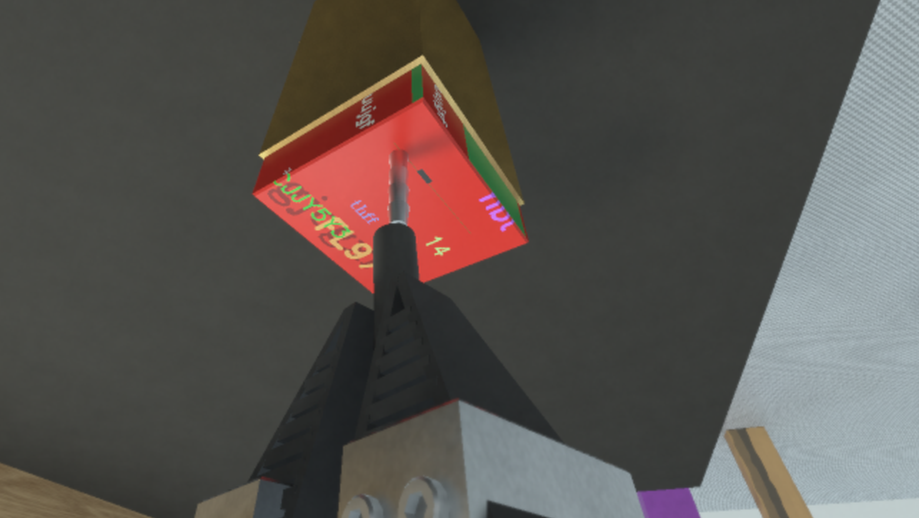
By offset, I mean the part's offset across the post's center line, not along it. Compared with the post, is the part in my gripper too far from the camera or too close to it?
It's too close to the camera.
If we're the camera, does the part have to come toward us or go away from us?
away from us
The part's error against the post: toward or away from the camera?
Toward
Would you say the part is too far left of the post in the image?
Yes
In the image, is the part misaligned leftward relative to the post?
Yes
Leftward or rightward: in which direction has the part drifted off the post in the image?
Leftward
